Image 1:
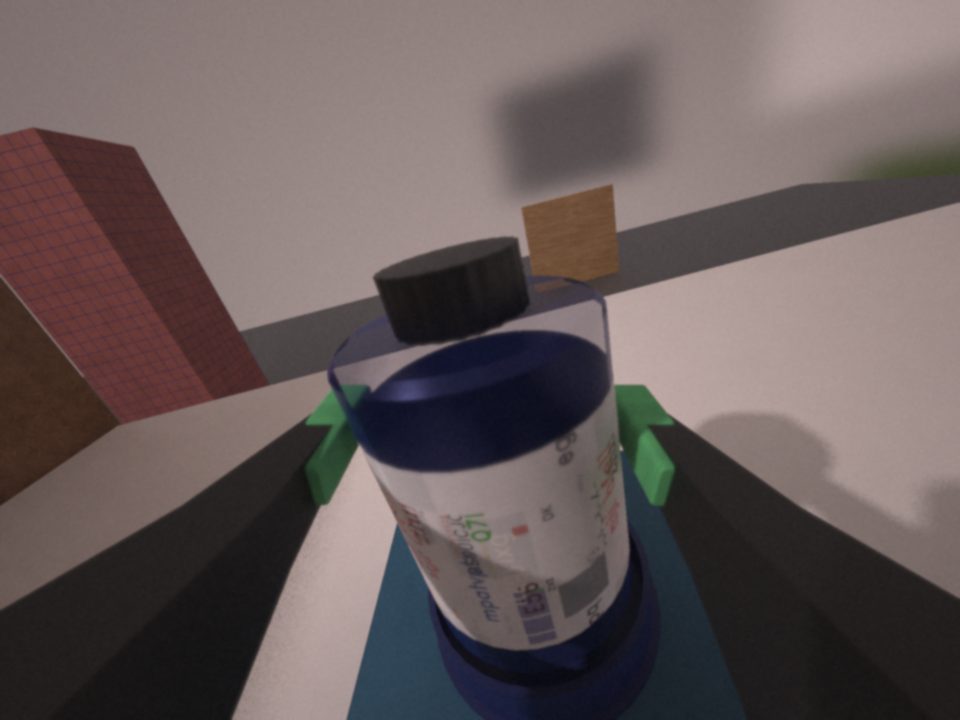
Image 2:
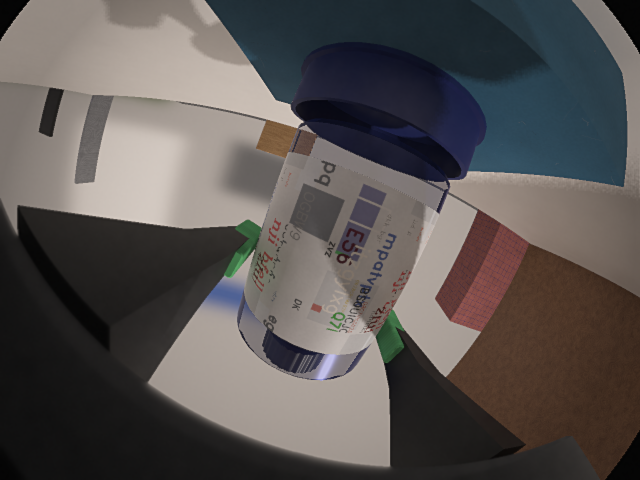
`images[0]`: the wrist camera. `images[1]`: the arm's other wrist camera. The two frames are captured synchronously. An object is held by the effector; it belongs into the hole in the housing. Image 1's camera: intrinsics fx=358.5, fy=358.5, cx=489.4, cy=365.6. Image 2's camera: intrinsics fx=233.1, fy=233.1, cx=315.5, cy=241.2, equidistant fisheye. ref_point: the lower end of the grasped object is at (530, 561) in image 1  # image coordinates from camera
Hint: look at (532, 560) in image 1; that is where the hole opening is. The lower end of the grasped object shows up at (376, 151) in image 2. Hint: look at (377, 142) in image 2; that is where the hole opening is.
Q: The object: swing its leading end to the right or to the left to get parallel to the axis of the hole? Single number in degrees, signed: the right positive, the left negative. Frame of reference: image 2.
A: 0
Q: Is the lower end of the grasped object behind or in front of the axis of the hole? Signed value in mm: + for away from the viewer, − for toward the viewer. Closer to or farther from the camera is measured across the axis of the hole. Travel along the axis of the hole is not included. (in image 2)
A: -3.4
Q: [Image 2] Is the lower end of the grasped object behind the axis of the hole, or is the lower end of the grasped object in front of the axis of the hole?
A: in front
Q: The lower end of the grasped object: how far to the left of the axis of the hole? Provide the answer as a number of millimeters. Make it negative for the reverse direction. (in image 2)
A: -0.8
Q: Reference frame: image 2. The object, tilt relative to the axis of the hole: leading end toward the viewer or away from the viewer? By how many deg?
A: 0 degrees
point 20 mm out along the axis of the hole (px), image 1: (520, 515)
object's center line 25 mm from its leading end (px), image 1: (513, 501)
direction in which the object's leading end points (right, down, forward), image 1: [0.23, 0.87, 0.43]
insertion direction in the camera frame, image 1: [0.23, 0.88, 0.42]
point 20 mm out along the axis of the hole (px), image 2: (357, 191)
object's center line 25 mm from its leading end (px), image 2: (350, 217)
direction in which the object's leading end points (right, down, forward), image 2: [0.35, -0.90, -0.26]
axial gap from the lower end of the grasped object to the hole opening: 4.3 mm
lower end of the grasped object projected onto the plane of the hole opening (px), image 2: (380, 141)
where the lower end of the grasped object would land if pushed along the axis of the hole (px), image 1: (533, 571)
